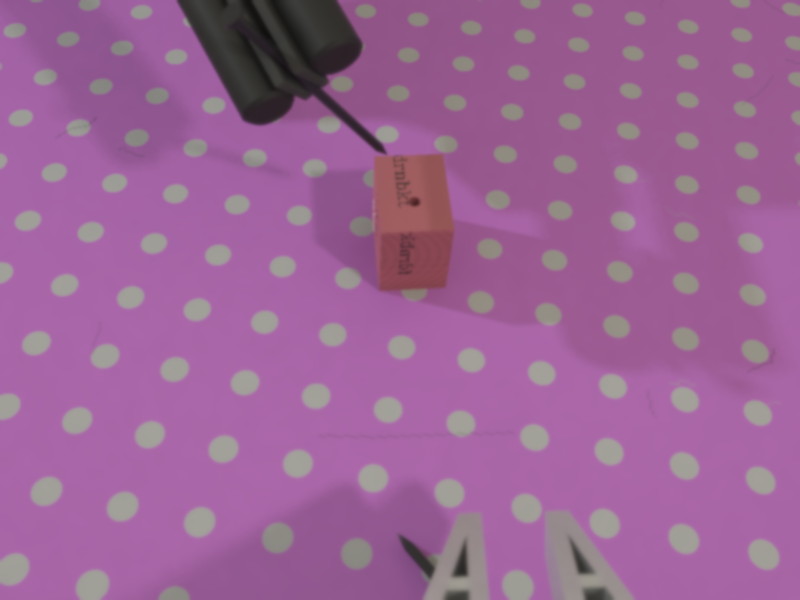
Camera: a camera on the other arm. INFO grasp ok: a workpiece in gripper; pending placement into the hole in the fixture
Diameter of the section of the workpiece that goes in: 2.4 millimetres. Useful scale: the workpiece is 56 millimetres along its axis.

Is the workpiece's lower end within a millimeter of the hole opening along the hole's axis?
No

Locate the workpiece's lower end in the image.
(386, 154)

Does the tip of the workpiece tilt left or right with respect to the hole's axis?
Right

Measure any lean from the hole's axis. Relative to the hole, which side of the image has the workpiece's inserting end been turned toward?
Right

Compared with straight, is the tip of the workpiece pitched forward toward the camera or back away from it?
The tip is pitched back away from the camera.

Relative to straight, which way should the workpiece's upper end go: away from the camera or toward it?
Its upper end should go away from the camera.

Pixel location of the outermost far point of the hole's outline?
(414, 196)

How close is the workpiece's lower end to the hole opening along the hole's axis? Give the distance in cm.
1.02 cm

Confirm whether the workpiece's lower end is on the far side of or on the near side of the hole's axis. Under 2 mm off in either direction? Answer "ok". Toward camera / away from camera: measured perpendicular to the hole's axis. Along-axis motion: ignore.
Far side

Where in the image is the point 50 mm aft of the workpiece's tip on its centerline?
(251, 32)

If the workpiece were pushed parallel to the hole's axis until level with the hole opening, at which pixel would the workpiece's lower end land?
(385, 182)

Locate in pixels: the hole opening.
(414, 201)

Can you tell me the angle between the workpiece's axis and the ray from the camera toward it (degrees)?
44°

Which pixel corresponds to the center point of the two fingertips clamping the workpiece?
(304, 85)

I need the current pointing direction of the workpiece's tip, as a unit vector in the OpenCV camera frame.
[0.51, 0.34, 0.79]

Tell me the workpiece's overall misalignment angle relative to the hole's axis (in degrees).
35°
